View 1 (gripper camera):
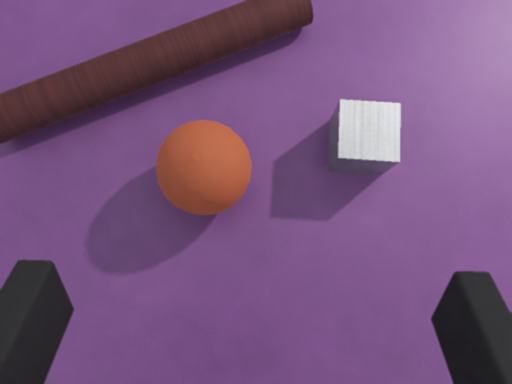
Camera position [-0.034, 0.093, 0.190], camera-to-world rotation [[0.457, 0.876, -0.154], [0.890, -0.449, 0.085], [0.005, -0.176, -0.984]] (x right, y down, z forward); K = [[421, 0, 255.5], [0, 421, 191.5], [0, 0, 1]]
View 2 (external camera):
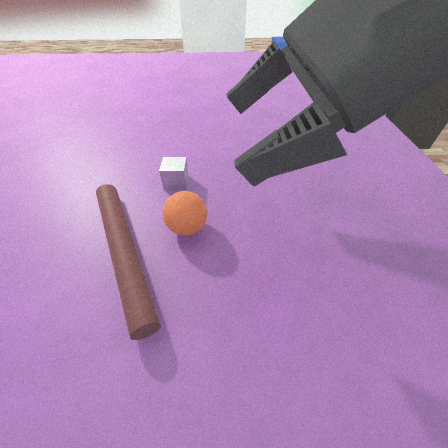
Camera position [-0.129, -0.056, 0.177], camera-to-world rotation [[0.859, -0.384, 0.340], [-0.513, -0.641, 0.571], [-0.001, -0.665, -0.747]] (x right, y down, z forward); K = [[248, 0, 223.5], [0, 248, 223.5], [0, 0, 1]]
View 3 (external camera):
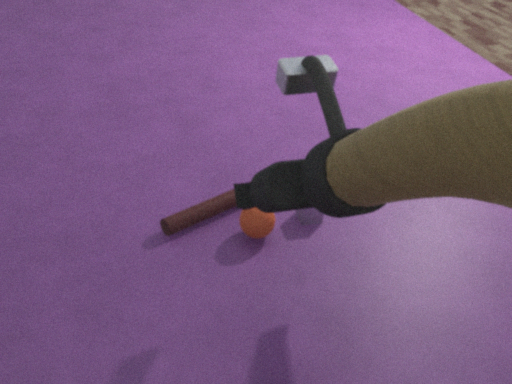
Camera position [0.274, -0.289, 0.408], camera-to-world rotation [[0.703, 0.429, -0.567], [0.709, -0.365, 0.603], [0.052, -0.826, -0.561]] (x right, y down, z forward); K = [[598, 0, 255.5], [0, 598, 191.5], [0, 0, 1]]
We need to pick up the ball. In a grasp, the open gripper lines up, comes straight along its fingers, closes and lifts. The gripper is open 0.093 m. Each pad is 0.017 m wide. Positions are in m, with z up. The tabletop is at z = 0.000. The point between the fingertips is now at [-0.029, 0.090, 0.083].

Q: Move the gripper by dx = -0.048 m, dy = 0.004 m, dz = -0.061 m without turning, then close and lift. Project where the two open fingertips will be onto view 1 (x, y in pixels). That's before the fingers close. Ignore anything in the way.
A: [95, 166] and [322, 172]

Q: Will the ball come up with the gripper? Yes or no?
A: Yes

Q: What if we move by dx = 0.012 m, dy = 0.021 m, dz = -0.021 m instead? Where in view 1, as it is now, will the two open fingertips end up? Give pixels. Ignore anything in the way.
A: [176, 287] and [491, 295]

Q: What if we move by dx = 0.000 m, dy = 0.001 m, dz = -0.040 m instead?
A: [120, 279] and [393, 286]

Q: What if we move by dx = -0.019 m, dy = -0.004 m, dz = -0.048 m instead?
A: [93, 238] and [347, 244]

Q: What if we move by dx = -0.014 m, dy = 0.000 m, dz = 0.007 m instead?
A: [29, 233] and [422, 243]

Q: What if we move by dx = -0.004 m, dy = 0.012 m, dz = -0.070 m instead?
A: [162, 256] and [386, 262]

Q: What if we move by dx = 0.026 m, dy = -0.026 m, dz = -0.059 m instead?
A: [98, 375] and [349, 381]
